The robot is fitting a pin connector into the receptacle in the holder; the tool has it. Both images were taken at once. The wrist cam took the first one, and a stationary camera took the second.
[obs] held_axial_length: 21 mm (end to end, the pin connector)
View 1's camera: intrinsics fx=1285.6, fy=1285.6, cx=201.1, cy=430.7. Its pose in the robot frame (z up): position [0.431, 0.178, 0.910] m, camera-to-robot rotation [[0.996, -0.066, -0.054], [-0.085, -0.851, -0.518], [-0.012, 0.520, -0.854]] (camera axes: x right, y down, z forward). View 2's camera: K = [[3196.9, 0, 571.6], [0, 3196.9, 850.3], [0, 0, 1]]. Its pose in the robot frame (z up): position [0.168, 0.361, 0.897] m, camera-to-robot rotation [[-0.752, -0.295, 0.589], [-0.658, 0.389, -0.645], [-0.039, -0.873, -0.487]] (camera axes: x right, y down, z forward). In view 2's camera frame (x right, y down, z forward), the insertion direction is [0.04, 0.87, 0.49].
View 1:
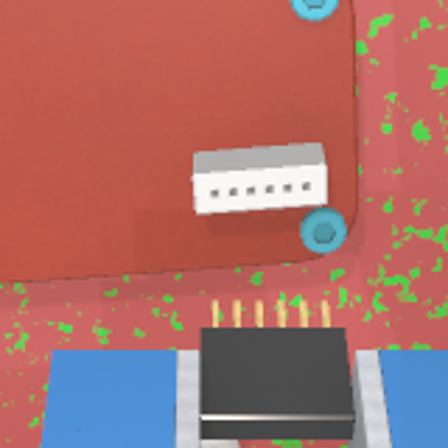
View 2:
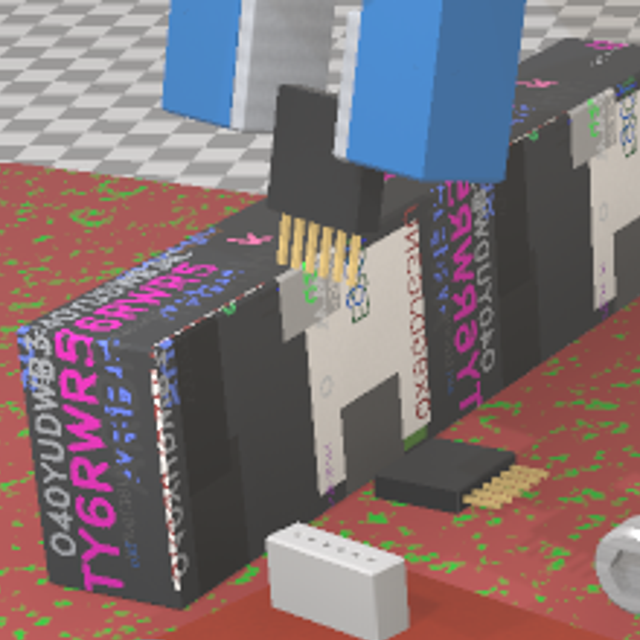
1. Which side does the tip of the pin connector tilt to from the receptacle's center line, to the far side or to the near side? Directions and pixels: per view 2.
Near side
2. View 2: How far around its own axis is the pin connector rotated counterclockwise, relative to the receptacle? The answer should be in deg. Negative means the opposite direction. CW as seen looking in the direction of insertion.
-5
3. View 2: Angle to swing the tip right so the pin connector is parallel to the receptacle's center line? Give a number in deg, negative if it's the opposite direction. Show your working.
Tip at [316, 274]
20 mm back along its center line: [334, 102]
If it were straight, that would be at [302, 106]
The difference has a component of 32.0 px right
At about 8.71 px/mm, that's 32.0 / 8.71 = 3.7 mm
Its rear end leans asin(3.7 / 20) = 11° that way, so its tip points left
=> +11
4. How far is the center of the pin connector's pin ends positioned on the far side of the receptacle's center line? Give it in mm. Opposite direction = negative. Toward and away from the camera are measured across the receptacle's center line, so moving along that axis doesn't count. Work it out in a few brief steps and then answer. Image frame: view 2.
View 2: tip at [316, 274], receptacle at [334, 546]
View 1: tip at [269, 303], receptacle at [260, 190]
Let g be the gap along the axis, d the offset away from view 2's camera, and s the offset to the right in view 2
s ≈ 0.5 mm
In view 2 it looks 31.9 mm out along the axis: 0.92 g + 0.4 d = 31.9
In view 1 it looks 0.1 mm across the axis (right is positive): 0.72 d - 0.69 s = 0.1
Solving: g = 34.4 mm, d = 0.6 mm
=> +0.6
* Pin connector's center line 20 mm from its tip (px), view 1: [276, 425]
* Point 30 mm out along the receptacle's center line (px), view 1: [267, 281]
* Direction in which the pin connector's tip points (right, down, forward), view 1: [0.00, -0.71, 0.70]
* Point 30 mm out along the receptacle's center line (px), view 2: [315, 312]
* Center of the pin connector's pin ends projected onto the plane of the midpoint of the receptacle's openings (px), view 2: [337, 544]
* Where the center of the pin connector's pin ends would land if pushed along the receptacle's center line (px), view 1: [261, 195]
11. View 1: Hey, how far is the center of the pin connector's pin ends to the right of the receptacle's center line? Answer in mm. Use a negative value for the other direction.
+0.1
